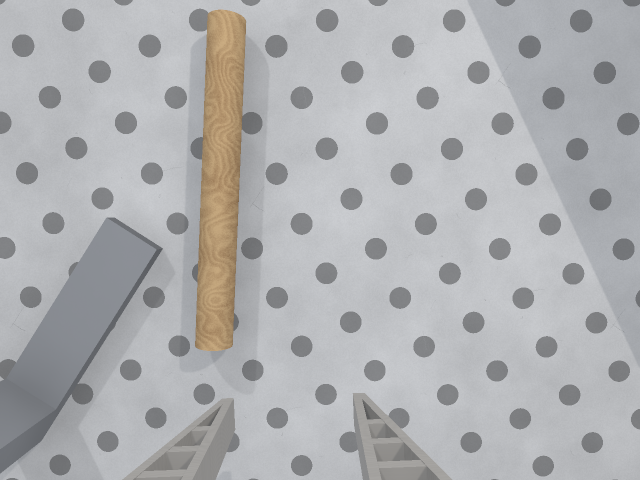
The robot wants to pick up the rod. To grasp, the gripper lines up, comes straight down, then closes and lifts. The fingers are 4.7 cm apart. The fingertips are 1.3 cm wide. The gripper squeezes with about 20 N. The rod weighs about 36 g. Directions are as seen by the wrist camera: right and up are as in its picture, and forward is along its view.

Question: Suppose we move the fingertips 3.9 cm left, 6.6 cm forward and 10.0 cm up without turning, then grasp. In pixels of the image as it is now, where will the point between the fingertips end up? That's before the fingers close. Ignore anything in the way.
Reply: [231, 182]

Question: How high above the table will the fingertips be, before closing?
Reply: 1.0 cm

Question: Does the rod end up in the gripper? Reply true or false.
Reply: true

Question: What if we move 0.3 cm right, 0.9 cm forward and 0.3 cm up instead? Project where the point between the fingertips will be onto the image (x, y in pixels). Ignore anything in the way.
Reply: [301, 394]

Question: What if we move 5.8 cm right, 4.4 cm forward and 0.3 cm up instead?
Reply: [415, 369]
